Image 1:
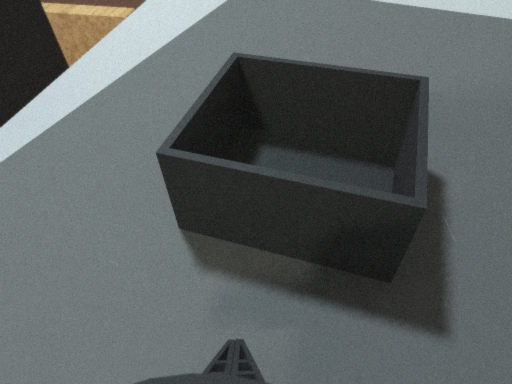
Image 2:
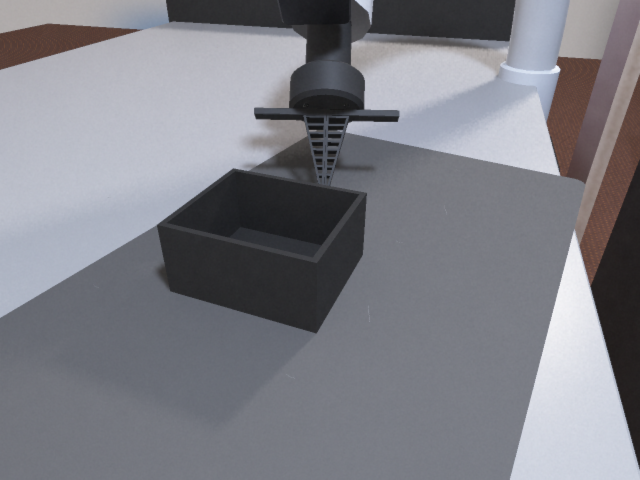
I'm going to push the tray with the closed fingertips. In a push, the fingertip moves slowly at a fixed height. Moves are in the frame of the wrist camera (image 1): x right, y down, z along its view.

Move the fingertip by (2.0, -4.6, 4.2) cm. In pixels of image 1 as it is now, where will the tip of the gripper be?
(284, 211)

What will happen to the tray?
It slides along with almost no turn.

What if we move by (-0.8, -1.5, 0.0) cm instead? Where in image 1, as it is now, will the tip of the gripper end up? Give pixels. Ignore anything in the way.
(212, 305)

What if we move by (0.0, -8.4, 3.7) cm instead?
(240, 126)

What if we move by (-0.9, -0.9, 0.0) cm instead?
(209, 322)

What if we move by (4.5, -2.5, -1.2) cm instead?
(373, 286)
